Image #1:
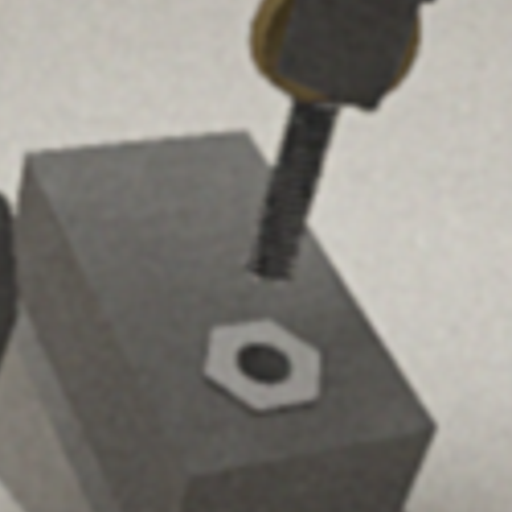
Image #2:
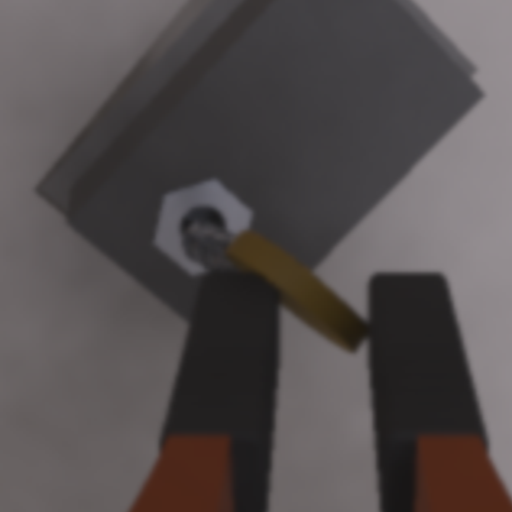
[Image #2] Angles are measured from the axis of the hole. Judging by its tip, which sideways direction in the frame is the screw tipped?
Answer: Left
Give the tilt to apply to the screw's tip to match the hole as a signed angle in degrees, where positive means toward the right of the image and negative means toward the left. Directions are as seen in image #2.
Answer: +21°
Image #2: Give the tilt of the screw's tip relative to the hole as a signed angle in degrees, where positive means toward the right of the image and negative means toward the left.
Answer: -21°
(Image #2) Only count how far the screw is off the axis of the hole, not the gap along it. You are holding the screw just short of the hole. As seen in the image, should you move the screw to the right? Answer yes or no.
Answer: Yes
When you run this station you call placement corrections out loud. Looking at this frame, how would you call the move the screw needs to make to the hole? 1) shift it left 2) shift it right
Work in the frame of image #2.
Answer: 2
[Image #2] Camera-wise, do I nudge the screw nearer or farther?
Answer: farther
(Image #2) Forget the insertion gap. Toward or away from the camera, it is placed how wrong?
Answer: Too much toward the camera
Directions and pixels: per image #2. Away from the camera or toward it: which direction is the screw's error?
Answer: Toward the camera.
